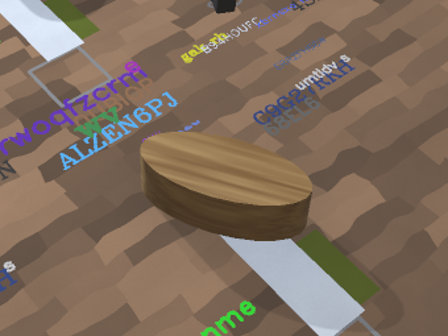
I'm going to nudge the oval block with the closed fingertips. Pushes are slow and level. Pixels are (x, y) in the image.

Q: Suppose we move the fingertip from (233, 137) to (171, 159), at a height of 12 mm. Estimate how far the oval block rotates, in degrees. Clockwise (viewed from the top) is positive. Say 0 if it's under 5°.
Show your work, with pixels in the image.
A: In the image, it goes mostly left.
The center of mass is at (223, 185).
The push's line passes above the center of mass.
Pushing left, above the center of mass, turns it counterclockwise.
Answer: -20
